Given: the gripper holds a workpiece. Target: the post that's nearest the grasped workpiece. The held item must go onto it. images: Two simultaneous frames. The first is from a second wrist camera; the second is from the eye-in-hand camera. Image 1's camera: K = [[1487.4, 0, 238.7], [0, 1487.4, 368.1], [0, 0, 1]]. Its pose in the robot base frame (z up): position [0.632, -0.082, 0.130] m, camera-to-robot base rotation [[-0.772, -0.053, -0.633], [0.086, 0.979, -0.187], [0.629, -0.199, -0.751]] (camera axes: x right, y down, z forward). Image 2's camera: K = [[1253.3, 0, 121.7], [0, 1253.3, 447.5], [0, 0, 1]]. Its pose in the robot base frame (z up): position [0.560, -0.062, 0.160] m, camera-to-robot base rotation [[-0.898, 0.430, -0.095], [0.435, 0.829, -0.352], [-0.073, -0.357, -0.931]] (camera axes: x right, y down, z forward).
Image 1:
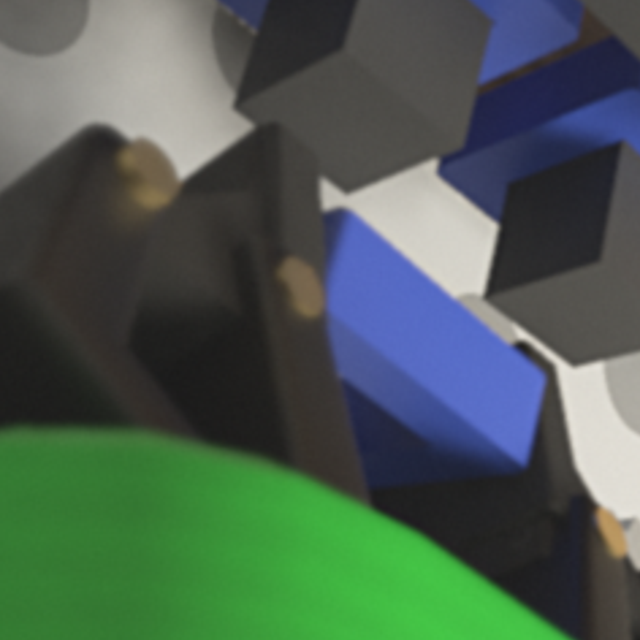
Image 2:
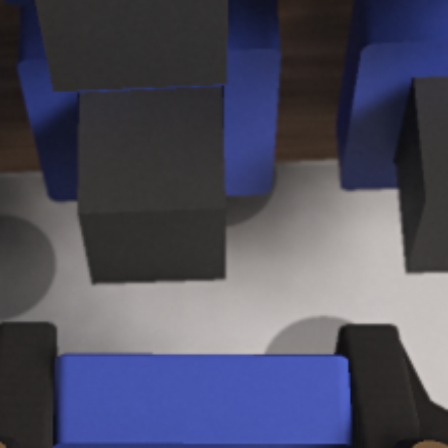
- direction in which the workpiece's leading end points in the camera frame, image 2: [0.00, -0.94, 0.33]
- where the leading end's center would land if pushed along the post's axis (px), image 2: (189, 243)
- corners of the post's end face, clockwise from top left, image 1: (231, 108), (343, 48), (462, 147), (346, 196)

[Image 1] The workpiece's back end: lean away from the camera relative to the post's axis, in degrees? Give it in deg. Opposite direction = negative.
1
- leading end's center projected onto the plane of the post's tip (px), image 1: (379, 147)

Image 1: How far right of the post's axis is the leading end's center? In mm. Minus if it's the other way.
4

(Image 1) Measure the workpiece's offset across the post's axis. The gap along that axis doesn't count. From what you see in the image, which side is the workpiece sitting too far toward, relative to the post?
The right
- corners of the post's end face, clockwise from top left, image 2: (77, 213), (226, 208), (225, 280), (91, 284)
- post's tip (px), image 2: (155, 248)

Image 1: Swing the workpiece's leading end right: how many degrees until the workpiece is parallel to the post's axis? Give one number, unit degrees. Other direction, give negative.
-1
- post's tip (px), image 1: (345, 127)
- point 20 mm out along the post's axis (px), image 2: (156, 407)

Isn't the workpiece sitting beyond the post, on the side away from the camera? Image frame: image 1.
Yes

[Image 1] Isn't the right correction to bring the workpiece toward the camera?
Yes
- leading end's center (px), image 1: (331, 322)

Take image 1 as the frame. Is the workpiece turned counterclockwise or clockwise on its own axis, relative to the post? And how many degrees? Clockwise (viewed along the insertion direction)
clockwise, 5 deg

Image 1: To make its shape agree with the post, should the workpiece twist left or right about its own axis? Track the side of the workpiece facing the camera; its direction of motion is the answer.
left
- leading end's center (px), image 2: (192, 406)
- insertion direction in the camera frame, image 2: [0.00, -0.93, 0.36]
